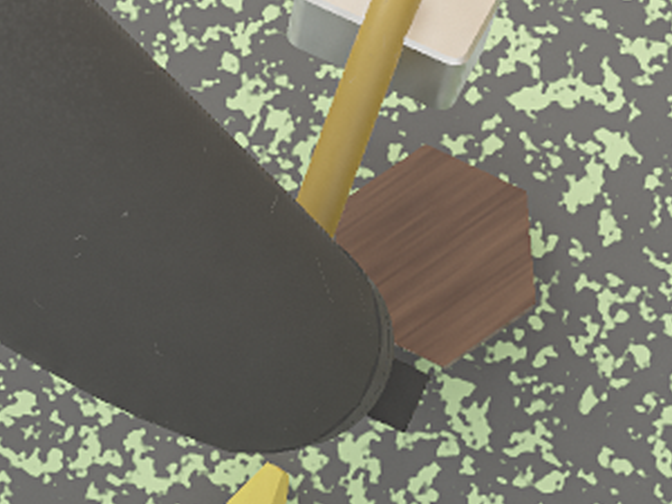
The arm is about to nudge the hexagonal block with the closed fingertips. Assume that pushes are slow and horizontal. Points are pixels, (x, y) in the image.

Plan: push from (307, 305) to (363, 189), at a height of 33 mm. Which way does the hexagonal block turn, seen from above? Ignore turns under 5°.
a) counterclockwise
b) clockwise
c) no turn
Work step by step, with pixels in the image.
In the image, it goes mostly up.
The center of mass is at (435, 259).
The push's line passes left of the center of mass.
Pushing up, left of the center of mass, turns it clockwise.
Answer: b
